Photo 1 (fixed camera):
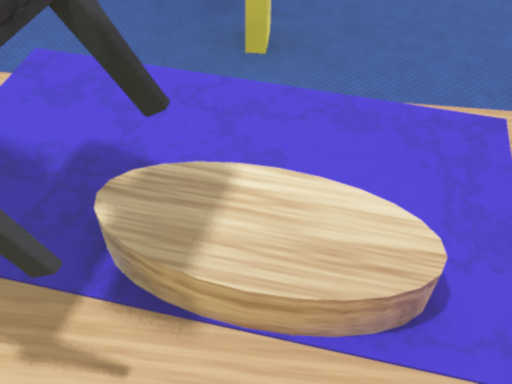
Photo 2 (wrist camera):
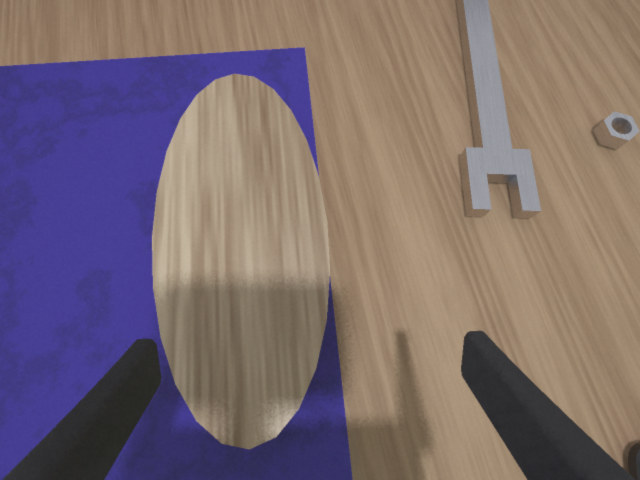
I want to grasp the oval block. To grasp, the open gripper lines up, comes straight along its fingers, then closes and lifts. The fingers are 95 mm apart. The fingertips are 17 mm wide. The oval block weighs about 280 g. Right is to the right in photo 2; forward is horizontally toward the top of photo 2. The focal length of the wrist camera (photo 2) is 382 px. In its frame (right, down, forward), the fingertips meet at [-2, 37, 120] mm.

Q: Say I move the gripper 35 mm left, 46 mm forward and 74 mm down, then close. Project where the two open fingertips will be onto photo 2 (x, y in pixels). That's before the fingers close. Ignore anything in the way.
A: [158, 275] and [336, 272]

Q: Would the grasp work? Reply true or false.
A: true

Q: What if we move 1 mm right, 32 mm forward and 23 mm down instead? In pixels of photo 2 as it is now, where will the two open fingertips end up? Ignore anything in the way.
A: [196, 278] and [433, 273]

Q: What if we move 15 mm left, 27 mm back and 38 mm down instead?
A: [148, 439] and [396, 431]

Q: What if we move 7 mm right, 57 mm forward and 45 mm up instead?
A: [151, 118] and [525, 114]

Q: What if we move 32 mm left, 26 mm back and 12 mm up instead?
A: [1, 466] and [371, 454]

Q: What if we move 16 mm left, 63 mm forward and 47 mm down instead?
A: [181, 227] and [378, 223]

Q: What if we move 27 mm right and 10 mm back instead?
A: [245, 395] and [554, 386]

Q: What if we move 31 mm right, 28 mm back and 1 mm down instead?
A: [254, 461] and [577, 451]
